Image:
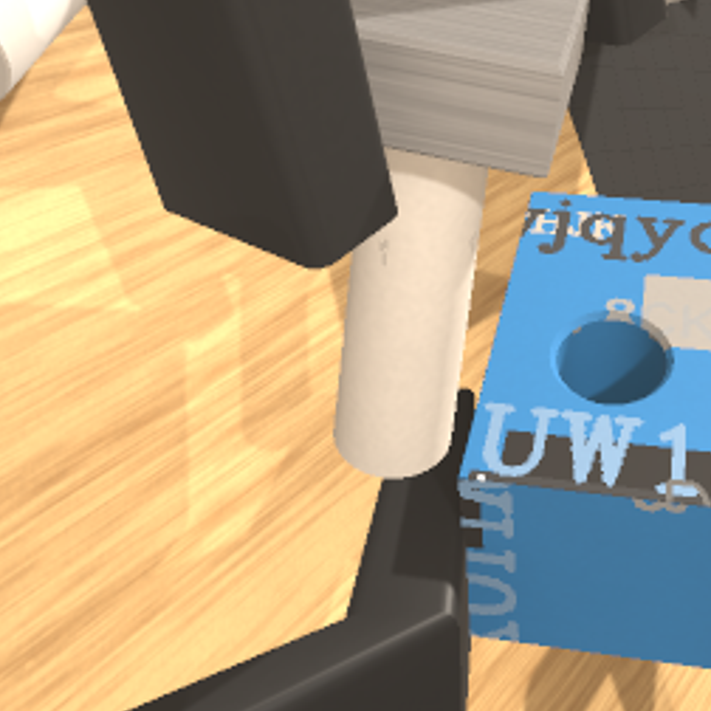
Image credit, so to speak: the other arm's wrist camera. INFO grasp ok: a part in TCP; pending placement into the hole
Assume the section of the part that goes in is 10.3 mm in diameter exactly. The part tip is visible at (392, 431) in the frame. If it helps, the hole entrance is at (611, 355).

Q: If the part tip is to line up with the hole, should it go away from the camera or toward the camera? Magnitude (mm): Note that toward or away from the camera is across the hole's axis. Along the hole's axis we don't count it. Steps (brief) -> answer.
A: Tip at (392, 431), hole at (611, 355)
Gap along the axis ≈ 3.2 mm
Pushed straight in, it lands at (395, 458)
Its miss has a component of 88.0 px toward the camera
Scale that way ≈ 8.58 px/mm
Offset = 88.0 / 8.58 = 10.3 mm
So: Away, 10.3 mm

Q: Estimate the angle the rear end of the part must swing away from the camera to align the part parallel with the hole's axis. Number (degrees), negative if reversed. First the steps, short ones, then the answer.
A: If it were straight, the part would be seen about 43° from end-on
It's seen about 48° from end-on
Its rear end leans 48 - 43 = 5° away from the camera, so its tip points toward the camera
So: -5

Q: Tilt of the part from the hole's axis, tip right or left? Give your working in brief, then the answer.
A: Tip at (392, 431)
30 mm back along its center line: (430, 123)
If it were straight, that would be at (363, 142)
The difference has a component of 63.9 px right
At about 12.81 px/mm, that's 63.9 / 12.81 = 5.0 mm
Its rear end leans asin(5.0 / 30) = 10° that way, so its tip points left
So: Left
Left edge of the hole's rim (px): (556, 359)
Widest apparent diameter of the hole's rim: 111 px
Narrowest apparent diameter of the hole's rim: 84 px
